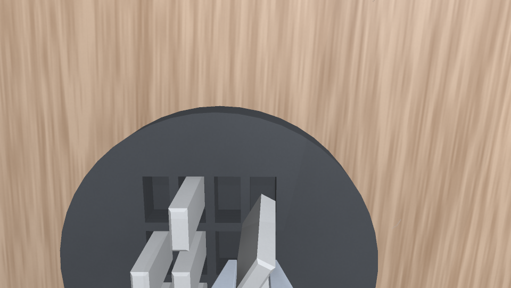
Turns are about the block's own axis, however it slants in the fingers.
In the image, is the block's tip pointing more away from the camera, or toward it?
away

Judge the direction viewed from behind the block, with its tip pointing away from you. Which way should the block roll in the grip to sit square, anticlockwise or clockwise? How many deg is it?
29° anticlockwise

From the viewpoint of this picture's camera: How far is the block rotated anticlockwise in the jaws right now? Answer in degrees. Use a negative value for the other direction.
-29
